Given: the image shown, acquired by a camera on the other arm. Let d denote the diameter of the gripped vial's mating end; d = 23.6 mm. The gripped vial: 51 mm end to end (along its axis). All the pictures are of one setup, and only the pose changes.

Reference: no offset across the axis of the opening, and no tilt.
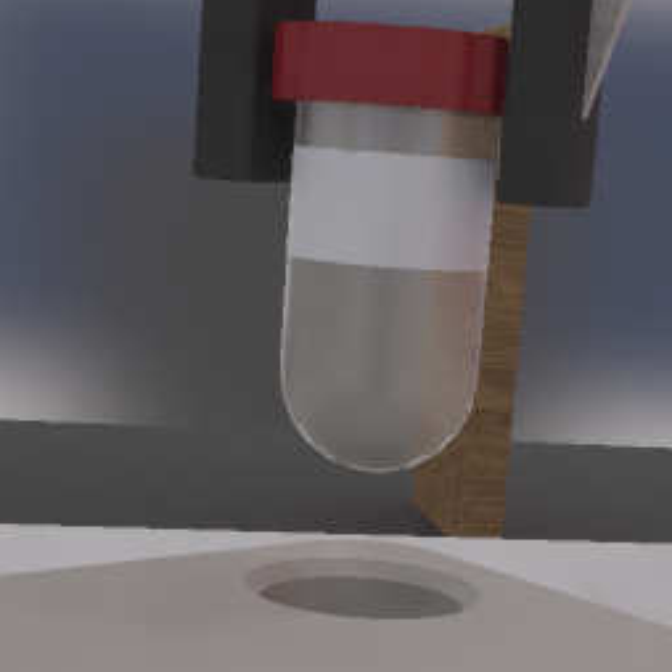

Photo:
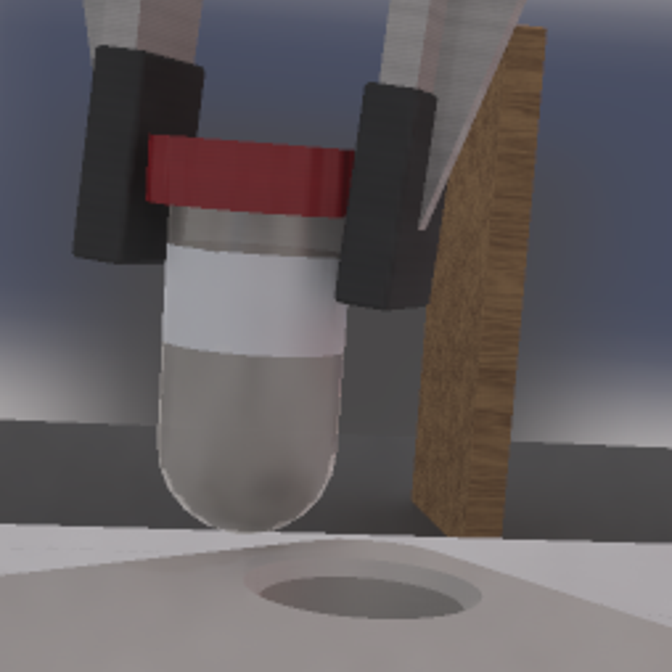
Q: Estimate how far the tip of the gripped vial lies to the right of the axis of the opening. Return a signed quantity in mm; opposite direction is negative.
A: -16
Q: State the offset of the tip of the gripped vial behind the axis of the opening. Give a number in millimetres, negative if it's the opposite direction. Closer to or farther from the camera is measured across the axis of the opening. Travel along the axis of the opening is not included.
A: +21
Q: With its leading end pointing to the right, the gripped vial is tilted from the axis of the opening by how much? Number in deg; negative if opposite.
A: 0
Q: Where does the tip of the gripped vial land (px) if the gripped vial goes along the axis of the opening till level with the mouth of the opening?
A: [241, 540]

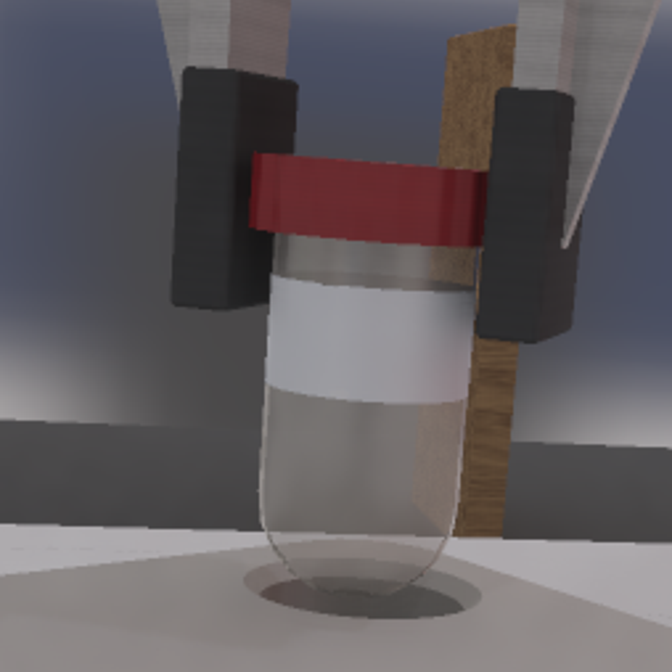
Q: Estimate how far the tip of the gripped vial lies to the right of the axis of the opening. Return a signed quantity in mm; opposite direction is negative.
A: -1
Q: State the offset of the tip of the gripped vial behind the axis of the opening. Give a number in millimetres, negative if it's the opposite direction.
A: -4
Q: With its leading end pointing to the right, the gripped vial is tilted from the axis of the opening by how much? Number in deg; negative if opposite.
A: 0
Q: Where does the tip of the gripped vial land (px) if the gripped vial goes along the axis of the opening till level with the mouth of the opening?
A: [351, 594]

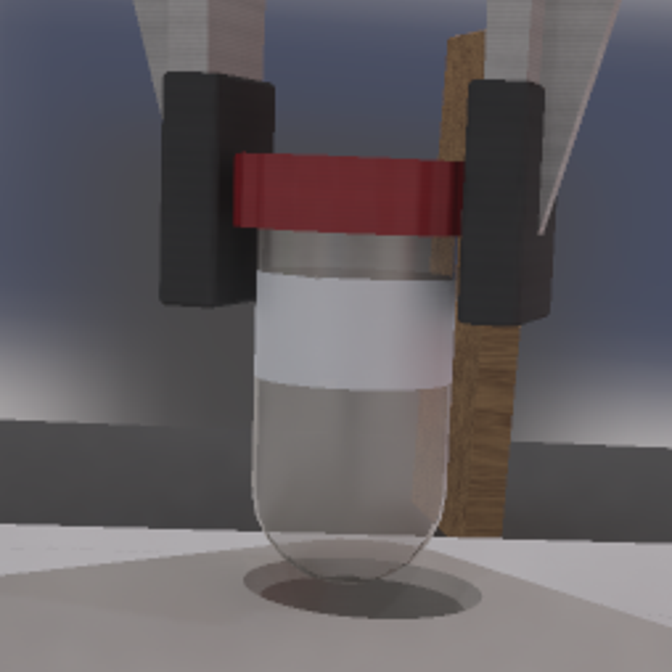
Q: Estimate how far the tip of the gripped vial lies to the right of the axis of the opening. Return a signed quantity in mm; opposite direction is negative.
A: -2
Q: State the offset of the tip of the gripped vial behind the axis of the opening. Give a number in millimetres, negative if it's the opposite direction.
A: +1
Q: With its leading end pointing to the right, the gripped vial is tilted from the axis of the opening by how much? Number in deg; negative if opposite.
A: +2
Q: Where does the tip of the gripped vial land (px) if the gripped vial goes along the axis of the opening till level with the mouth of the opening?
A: [345, 583]

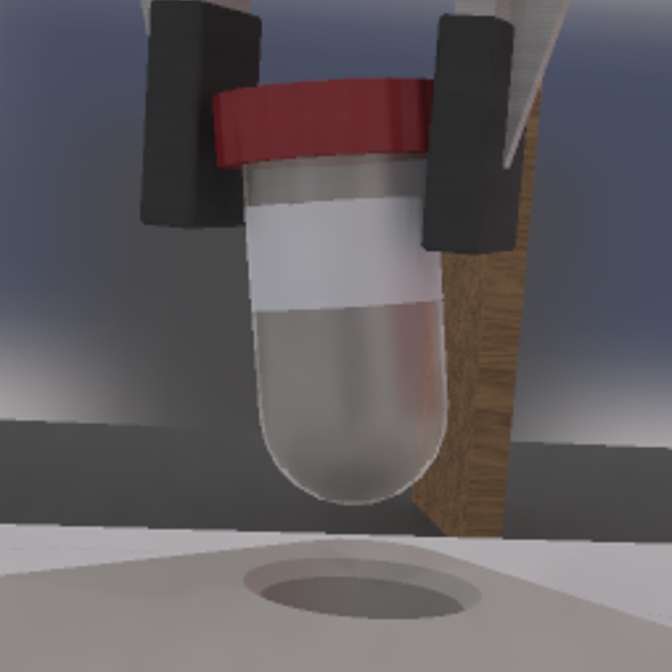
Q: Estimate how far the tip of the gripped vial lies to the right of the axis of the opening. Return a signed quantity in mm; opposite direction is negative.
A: -1
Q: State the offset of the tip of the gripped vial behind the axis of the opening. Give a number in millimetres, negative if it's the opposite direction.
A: +8
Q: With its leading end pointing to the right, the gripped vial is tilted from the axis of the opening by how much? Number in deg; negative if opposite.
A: +8
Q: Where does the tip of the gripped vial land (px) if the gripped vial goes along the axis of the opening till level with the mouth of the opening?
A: [354, 569]

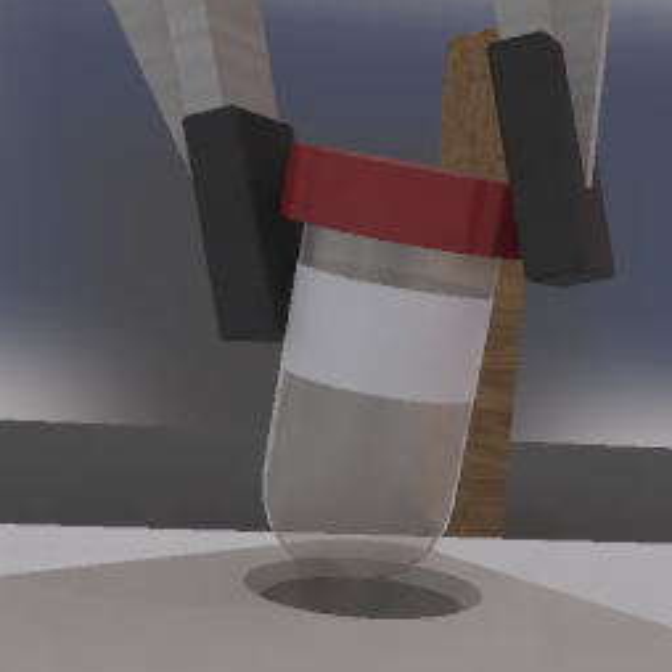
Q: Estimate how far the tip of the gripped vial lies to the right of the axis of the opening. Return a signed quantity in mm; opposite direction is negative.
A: -3
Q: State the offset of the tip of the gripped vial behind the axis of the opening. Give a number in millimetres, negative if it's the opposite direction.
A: +2
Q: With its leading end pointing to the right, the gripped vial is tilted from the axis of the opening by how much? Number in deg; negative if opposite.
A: -6
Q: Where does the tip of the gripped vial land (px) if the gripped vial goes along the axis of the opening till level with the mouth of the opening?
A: [342, 580]
